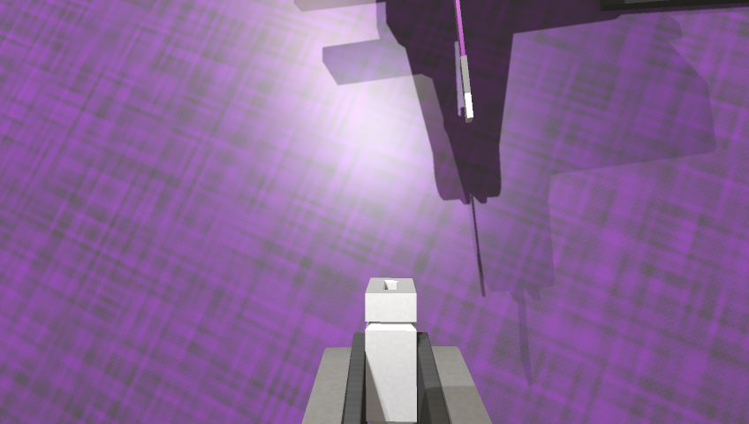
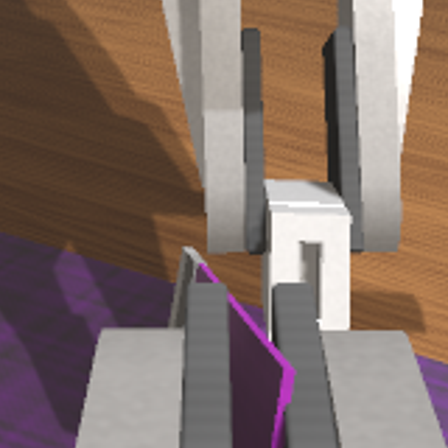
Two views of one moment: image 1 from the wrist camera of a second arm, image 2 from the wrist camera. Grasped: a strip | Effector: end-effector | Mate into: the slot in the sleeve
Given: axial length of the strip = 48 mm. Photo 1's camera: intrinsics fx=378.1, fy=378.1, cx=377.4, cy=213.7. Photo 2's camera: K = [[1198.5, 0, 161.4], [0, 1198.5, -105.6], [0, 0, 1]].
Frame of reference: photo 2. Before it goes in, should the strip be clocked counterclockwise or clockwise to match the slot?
counterclockwise

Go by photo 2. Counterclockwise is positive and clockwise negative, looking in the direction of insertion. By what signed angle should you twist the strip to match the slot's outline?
+9°

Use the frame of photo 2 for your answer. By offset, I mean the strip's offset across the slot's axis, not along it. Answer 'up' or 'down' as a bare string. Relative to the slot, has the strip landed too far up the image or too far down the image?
up

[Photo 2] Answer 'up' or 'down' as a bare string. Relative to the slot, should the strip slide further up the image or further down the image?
down
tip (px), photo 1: (469, 120)
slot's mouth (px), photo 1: (391, 284)
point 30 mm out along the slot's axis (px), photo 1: (390, 130)
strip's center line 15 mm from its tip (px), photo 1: (459, 31)
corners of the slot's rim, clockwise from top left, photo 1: (386, 280), (396, 280), (396, 289), (384, 289)
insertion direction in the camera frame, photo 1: [0.00, 1.00, 0.01]
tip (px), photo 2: (180, 288)
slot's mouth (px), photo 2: (310, 281)
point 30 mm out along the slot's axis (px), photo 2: (337, 368)
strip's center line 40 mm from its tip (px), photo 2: (253, 404)
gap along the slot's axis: 30.3 mm
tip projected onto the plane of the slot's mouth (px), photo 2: (188, 219)
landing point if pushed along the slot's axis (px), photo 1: (469, 292)

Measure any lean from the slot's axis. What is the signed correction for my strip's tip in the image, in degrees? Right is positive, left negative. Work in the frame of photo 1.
-7°

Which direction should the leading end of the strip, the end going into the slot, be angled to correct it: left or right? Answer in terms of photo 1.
left
